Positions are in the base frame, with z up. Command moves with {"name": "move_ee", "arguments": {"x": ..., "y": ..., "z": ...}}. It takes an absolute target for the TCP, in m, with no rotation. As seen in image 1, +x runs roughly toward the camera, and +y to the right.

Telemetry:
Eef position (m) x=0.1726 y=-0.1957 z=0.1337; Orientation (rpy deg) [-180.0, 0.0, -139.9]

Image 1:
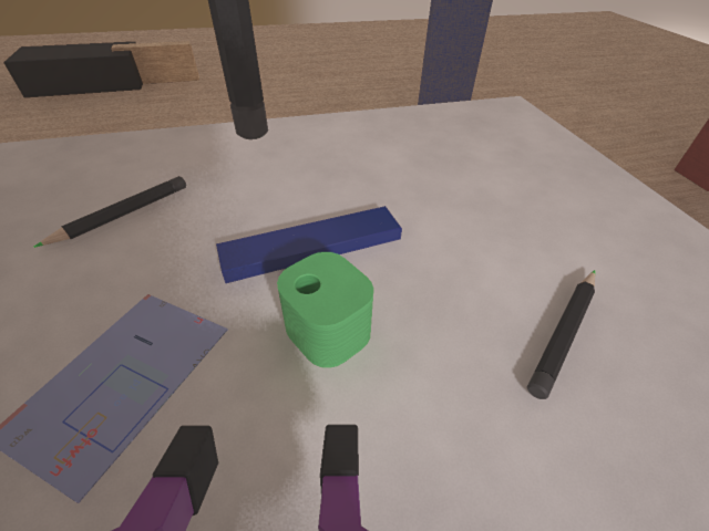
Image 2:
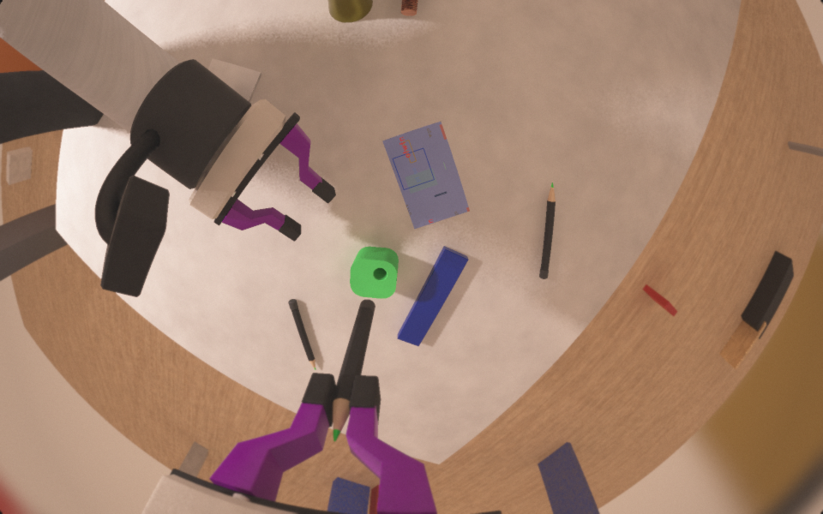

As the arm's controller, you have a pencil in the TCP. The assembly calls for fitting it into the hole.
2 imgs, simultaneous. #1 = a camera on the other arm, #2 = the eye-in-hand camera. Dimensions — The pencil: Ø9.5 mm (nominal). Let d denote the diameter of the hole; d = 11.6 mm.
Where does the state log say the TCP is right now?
x=0.1726 y=-0.1957 z=0.1337
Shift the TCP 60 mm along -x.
{"name": "move_ee", "arguments": {"x": 0.1126, "y": -0.1957, "z": 0.1337}}
